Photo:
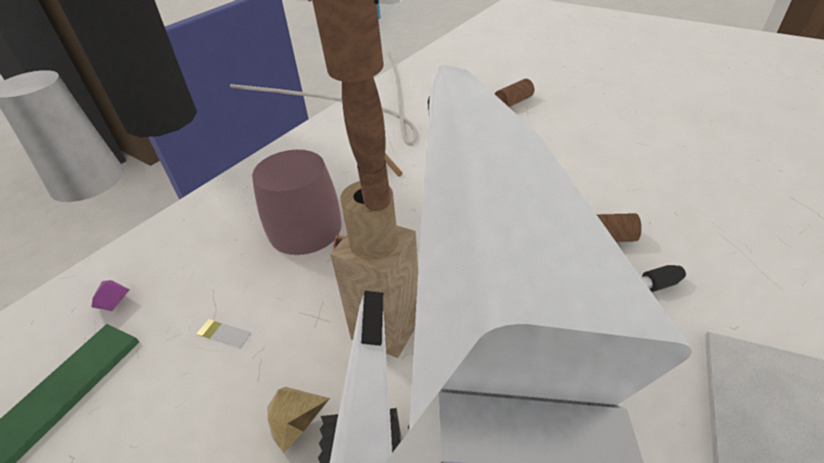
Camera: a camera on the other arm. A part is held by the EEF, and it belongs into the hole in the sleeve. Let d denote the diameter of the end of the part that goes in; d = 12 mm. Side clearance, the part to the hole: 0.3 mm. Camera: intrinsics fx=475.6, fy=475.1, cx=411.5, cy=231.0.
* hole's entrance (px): (366, 195)
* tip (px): (377, 201)
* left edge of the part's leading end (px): (364, 203)
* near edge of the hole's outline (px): (367, 203)
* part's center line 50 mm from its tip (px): (361, 103)
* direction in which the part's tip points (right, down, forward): [0.07, 0.67, 0.74]
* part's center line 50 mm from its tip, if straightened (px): (363, 97)
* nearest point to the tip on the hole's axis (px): (366, 191)
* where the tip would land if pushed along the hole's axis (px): (378, 205)
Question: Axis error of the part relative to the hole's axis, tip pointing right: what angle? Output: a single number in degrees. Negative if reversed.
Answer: 1
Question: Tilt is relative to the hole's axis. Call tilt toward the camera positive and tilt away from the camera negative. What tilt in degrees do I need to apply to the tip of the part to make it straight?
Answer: +5°
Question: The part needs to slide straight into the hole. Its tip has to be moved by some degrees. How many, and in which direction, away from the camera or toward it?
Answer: 5 degrees, toward the camera.
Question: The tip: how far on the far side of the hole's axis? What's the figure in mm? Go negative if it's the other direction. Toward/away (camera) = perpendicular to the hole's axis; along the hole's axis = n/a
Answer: -8.7
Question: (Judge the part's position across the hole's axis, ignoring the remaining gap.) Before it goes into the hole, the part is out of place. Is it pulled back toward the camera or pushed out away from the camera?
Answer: Pulled back
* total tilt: 5 degrees
